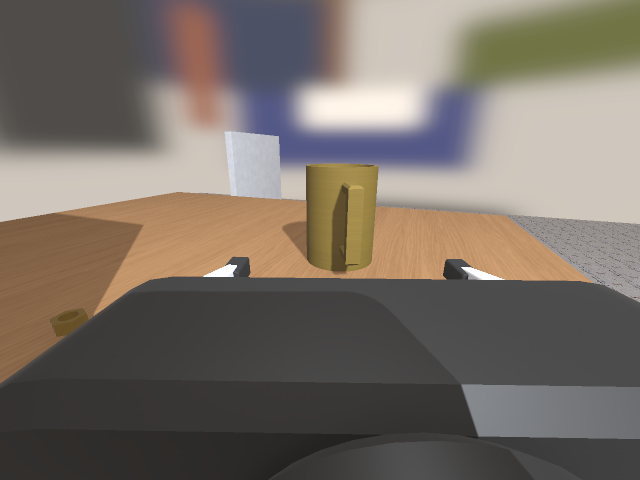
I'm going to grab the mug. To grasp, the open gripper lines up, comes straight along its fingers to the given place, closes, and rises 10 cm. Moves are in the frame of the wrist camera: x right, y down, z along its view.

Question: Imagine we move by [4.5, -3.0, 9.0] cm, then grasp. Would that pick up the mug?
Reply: Yes.
